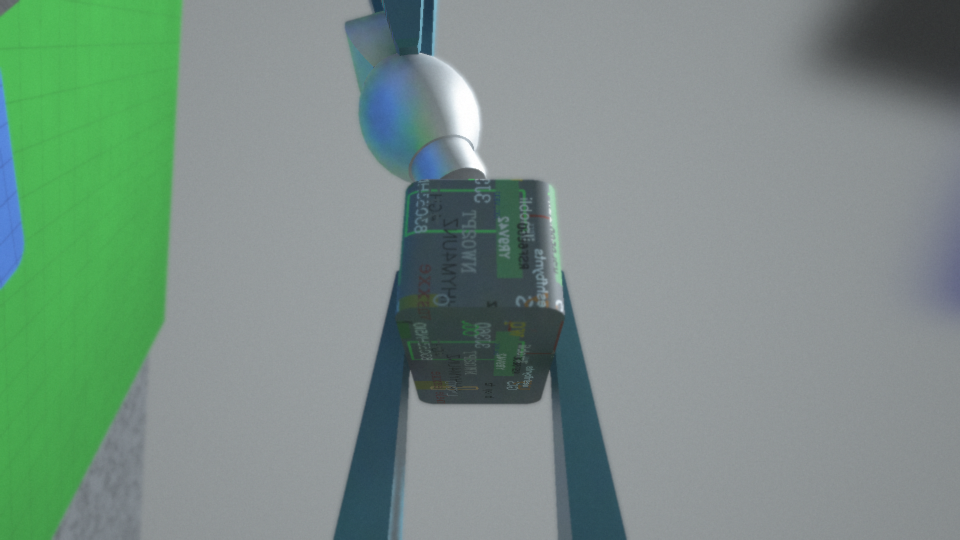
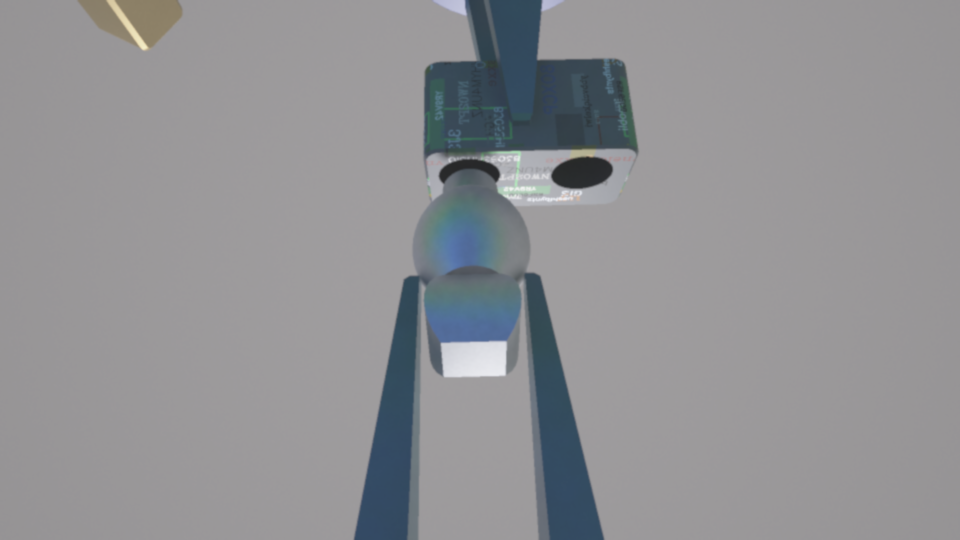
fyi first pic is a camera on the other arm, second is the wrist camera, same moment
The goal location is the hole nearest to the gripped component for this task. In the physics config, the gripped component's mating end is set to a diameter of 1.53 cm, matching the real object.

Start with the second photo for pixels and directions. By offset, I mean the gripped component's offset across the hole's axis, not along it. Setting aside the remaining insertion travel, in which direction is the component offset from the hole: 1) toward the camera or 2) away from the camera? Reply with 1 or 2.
1
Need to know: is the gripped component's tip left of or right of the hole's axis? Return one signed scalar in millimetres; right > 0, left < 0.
0
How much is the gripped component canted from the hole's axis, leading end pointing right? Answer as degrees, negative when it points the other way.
0
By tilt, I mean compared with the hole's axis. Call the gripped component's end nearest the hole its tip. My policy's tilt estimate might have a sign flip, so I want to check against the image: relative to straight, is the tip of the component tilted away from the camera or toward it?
The tip is tilted away from the camera.
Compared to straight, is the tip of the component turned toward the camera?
No
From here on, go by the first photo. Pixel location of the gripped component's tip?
(457,190)
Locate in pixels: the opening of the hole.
(465,211)
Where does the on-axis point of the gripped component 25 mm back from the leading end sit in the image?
(417,116)
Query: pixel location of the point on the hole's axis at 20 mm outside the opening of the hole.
(466,143)
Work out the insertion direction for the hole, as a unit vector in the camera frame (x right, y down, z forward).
[0.00, 0.87, -0.50]
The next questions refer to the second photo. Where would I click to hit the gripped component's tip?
(470,191)
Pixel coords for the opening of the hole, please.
(469,175)
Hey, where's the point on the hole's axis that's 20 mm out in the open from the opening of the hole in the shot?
(471,240)
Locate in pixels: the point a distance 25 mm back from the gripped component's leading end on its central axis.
(471,251)
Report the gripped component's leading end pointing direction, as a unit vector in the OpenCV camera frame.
[-0.03, -0.69, 0.73]
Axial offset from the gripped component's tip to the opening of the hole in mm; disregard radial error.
6 mm
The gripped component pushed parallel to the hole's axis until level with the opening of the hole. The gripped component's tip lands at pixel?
(469,172)
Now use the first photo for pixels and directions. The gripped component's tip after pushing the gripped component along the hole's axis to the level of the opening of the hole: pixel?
(456,212)
